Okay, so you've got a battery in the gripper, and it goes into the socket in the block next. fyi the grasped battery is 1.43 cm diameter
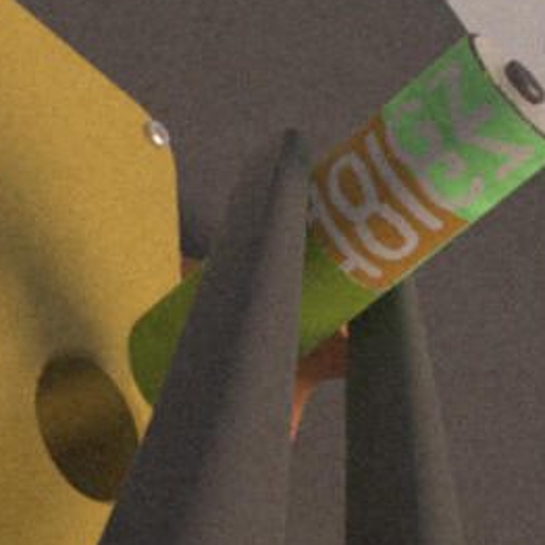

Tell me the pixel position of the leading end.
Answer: x=176, y=371

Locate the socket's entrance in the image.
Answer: x=94, y=422

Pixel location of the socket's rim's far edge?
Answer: x=130, y=397

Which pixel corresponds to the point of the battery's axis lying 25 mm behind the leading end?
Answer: x=338, y=237

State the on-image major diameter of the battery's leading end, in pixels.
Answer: 133

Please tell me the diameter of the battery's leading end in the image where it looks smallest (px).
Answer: 84

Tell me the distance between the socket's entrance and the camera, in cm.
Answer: 11.9 cm

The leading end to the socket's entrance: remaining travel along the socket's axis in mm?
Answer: 11.5 mm

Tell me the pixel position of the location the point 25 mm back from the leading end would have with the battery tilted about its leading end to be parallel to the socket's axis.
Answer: x=359, y=250

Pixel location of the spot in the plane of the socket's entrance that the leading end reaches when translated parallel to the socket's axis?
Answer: x=96, y=424

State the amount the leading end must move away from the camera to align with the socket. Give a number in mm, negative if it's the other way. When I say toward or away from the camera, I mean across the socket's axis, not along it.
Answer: -0.2

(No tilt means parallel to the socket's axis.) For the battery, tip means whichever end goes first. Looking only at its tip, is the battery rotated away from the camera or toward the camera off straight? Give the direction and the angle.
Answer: Away from the camera, 7°

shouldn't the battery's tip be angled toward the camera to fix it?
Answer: yes

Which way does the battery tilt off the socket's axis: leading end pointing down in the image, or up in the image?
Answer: Down
